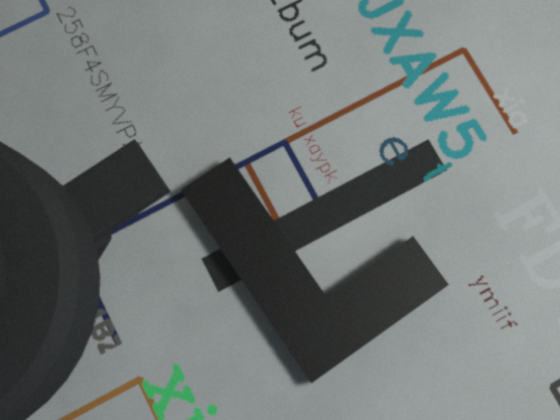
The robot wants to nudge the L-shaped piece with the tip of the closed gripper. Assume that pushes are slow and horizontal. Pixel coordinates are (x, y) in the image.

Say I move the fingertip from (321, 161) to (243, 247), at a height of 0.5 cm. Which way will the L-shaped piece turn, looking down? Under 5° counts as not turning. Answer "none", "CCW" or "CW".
CCW
